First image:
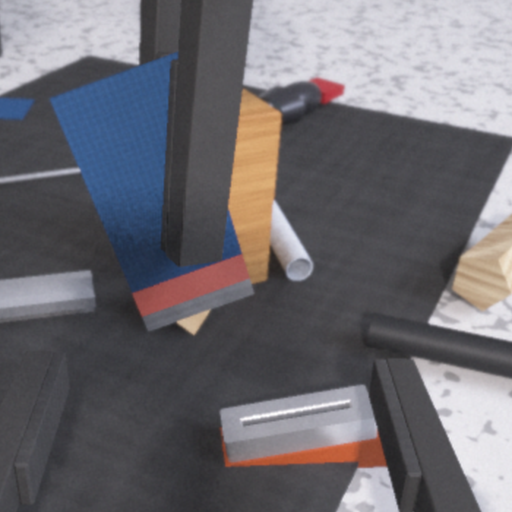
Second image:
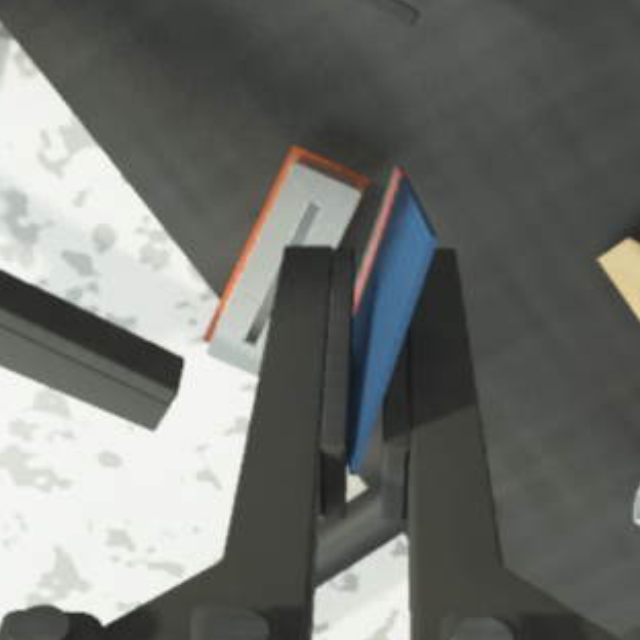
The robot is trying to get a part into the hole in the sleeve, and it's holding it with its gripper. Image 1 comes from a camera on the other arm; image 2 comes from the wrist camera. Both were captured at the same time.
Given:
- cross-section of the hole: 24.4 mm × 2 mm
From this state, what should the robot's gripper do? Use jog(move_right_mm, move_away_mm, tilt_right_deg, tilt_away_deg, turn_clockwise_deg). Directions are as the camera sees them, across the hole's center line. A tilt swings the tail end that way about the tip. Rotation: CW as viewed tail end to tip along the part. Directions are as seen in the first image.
jog(16.9, -6.6, 7, 1, 6)
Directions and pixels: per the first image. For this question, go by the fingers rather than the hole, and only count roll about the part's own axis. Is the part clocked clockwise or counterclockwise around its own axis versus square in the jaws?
Clockwise
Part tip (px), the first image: (200, 311)
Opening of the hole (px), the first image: (296, 413)
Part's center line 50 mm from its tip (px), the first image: (117, 82)
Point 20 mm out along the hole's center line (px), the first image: (288, 343)
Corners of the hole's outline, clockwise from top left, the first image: (241, 419), (349, 401), (351, 406), (242, 425)
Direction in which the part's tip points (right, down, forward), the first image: [0.28, 0.74, 0.61]
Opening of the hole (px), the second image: (282, 275)
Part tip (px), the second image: (370, 252)
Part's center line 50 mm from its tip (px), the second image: (392, 354)
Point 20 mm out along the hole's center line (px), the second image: (271, 322)
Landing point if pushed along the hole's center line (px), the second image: (371, 197)
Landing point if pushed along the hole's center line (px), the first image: (219, 404)
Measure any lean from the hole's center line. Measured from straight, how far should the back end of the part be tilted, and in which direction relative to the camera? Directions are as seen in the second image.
7°, away from the camera
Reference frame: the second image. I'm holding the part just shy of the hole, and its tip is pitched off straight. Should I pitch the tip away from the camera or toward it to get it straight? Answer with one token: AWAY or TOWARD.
TOWARD
